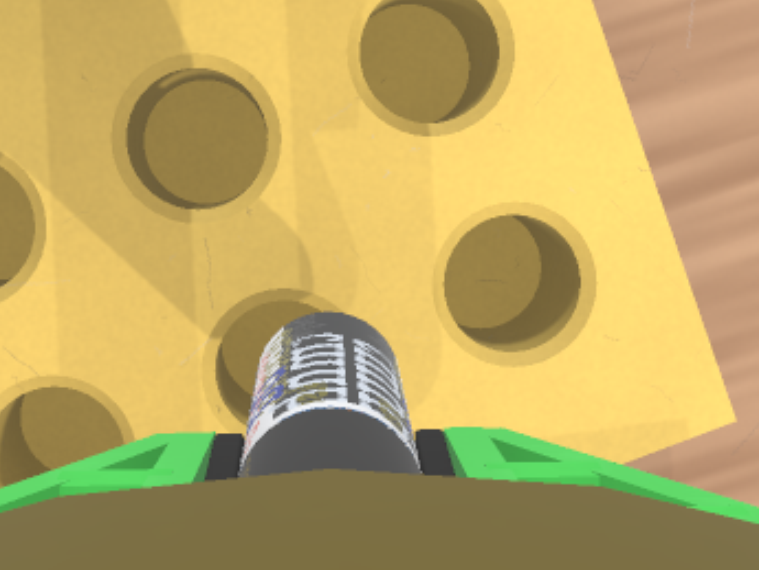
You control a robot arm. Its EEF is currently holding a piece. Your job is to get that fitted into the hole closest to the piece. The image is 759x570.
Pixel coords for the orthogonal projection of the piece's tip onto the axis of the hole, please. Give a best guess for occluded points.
[286, 386]
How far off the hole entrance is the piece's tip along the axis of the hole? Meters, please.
Unclear when looking along the axis: probably 0.006 to 0.022 m. A look from the side would help.
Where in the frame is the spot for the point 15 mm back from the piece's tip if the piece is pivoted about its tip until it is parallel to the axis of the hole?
[335, 406]
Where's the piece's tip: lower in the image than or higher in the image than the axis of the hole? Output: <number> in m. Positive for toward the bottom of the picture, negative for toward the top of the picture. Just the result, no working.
-0.001
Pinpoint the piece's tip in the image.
[328, 380]
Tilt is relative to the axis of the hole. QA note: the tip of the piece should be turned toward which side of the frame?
Left
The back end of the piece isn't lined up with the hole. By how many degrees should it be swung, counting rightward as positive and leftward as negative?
+2°
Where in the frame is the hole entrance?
[284, 371]
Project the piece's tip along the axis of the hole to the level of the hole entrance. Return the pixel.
[323, 365]
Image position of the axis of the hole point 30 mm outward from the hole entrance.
[289, 423]
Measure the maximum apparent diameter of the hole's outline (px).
140
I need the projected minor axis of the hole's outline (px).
137
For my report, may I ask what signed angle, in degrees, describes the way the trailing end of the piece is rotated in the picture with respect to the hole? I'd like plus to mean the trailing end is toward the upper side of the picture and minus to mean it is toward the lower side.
-6°
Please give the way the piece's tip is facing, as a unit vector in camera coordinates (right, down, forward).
[-0.01, -0.20, 0.98]
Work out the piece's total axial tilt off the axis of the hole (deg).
7
